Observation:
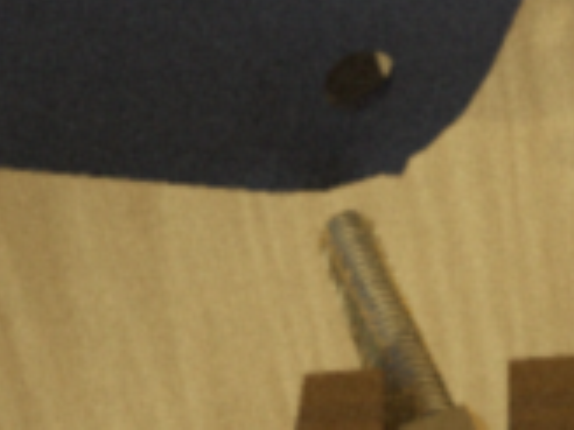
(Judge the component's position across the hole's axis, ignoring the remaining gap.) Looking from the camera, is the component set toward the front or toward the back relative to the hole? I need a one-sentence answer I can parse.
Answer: It is set toward the back.
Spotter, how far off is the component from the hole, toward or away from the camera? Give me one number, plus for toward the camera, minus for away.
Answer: -16 mm
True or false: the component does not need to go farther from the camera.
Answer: True
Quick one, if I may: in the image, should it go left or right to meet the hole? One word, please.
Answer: right
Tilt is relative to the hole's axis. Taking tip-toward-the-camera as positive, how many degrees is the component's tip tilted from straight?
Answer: -19 degrees
